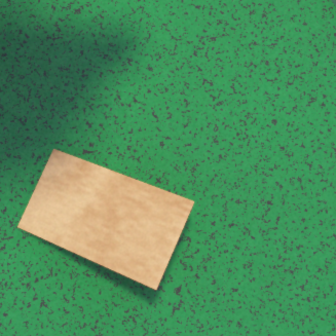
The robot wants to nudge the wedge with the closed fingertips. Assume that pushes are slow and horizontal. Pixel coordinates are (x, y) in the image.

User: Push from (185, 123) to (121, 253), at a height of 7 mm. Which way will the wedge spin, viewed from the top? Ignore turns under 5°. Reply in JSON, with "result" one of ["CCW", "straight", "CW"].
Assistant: {"result": "CW"}
